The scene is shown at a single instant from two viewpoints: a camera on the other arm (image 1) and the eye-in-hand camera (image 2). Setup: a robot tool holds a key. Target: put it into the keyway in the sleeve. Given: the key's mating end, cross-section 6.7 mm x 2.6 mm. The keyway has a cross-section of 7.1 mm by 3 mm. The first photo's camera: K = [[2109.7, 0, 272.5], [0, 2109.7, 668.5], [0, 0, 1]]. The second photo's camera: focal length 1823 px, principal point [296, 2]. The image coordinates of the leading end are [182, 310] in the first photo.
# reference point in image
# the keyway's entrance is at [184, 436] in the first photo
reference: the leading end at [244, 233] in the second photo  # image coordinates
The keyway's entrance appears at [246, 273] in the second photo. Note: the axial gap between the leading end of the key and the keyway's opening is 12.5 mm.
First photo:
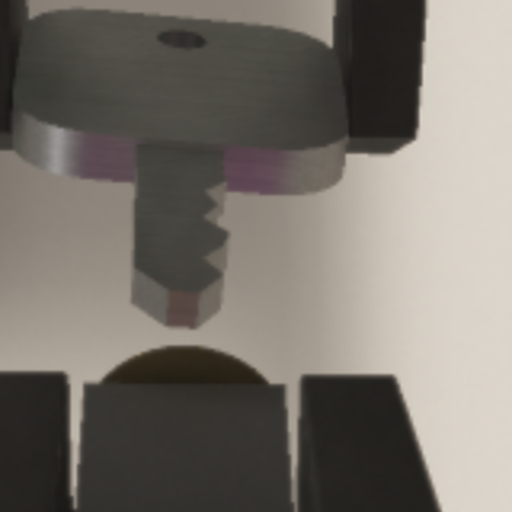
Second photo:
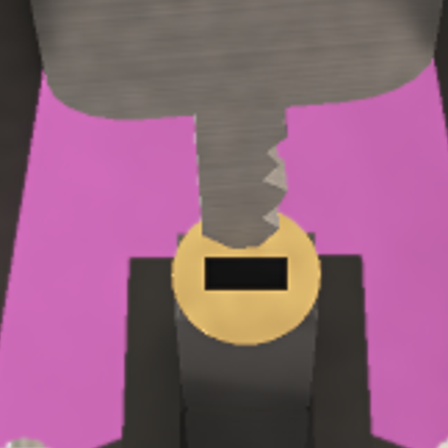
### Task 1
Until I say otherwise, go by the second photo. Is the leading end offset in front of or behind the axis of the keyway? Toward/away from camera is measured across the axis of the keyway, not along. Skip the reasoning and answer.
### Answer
In front
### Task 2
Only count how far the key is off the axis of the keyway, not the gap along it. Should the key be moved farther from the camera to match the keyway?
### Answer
Yes
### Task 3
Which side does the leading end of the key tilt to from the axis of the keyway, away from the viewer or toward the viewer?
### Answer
Toward
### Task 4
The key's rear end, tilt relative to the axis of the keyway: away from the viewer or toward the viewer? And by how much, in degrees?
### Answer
2 degrees away
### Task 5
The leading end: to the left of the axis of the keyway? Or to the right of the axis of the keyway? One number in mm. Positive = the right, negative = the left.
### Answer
0
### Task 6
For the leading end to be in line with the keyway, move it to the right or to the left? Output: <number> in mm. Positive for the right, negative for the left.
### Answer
0
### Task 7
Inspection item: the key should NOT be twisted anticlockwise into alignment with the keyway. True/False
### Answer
True
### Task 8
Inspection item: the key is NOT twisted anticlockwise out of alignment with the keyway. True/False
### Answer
False
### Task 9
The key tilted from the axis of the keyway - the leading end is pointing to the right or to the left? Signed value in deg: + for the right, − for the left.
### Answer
0
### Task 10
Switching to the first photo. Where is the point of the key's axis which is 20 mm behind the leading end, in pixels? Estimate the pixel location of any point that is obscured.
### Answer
[181, 181]
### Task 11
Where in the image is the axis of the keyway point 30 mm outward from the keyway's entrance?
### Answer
[185, 209]
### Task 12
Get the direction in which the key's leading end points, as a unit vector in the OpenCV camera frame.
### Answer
[0.04, 0.60, -0.80]
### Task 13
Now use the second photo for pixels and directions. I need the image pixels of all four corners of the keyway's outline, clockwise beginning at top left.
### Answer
[204, 257], [287, 256], [288, 289], [204, 290]
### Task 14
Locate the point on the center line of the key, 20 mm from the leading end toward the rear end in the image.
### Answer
[241, 110]
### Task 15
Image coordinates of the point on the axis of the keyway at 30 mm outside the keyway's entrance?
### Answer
[245, 115]
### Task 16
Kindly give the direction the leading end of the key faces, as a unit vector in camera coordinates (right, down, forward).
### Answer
[-0.02, 0.54, 0.84]
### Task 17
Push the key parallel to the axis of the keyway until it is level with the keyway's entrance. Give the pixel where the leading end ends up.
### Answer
[244, 291]
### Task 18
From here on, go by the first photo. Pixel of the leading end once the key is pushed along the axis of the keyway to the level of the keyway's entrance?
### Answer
[182, 413]
